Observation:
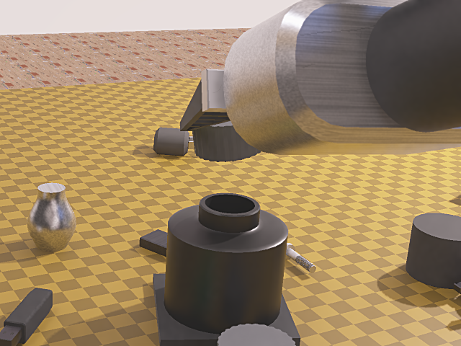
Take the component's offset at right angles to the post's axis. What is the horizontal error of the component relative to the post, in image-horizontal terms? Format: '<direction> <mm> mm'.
left 2.1 mm

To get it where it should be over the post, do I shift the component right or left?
right

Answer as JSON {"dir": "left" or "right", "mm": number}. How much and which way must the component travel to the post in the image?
{"dir": "right", "mm": 2.1}

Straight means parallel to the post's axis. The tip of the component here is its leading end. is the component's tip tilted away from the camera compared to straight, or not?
yes

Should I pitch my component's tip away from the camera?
No.

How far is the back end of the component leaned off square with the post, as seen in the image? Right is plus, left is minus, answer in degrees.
-10°

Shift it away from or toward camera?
Toward

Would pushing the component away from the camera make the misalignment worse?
Yes
